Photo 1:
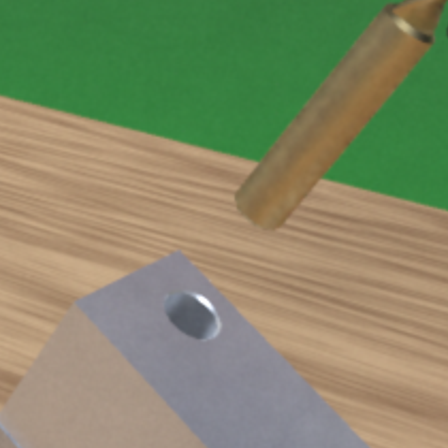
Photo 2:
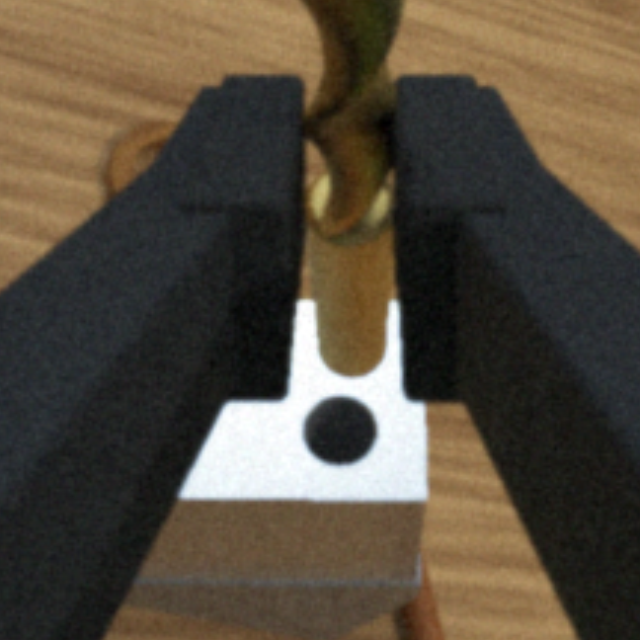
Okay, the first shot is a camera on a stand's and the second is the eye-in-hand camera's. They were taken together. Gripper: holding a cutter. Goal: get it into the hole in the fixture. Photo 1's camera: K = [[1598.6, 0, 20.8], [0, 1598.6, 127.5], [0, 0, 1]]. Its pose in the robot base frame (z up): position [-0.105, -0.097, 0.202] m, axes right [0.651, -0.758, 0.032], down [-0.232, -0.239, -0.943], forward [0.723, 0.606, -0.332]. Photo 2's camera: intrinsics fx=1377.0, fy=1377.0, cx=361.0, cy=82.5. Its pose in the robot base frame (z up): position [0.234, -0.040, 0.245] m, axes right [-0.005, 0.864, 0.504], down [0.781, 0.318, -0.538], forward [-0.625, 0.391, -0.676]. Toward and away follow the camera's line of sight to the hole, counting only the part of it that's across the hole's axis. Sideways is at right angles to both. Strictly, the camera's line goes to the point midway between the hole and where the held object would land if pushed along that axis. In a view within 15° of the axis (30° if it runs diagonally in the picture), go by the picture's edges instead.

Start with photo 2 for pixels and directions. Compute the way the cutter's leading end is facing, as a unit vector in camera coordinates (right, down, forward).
[0.00, 0.51, 0.86]

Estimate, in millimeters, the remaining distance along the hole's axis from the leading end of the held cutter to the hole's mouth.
28 mm

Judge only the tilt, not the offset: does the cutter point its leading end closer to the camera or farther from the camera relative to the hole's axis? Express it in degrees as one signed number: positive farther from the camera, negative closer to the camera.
8

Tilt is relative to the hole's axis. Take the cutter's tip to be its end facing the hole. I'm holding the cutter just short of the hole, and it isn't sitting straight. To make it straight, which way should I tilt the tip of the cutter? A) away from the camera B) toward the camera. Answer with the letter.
B

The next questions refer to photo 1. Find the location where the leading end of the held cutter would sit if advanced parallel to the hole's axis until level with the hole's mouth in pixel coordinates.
(185, 307)

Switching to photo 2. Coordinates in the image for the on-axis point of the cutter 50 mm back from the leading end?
(349, 196)

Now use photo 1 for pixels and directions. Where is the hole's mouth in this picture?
(192, 314)

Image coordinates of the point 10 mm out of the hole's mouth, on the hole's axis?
(216, 282)

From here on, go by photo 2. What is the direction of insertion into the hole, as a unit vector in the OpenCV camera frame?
[-0.01, 0.62, 0.78]

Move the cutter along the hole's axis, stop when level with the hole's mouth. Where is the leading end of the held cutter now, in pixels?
(351, 429)

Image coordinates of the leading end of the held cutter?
(352, 346)

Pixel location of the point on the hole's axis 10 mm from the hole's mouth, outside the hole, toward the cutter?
(339, 402)

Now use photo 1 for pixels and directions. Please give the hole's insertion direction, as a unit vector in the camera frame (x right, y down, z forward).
[-0.41, 0.70, 0.59]

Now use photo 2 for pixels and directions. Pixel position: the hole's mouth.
(340, 429)

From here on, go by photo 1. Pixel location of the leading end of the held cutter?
(254, 213)

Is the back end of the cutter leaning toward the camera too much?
No

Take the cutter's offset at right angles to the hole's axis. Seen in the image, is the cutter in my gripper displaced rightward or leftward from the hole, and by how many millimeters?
Leftward, 2 mm

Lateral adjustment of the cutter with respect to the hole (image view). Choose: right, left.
Right
